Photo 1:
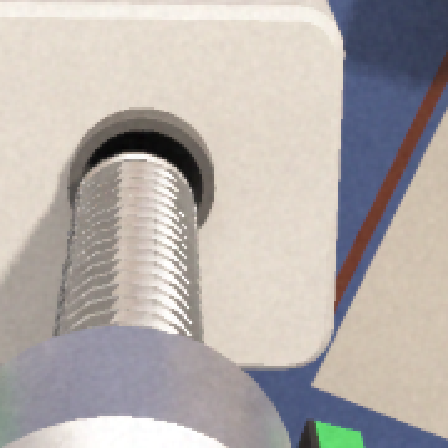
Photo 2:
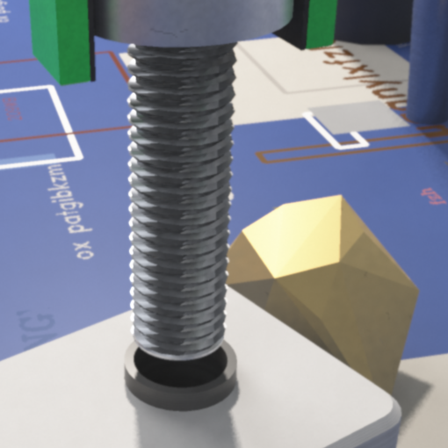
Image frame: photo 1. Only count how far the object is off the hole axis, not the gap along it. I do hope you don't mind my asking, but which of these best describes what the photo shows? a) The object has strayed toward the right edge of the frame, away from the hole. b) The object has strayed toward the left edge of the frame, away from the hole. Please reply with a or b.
b
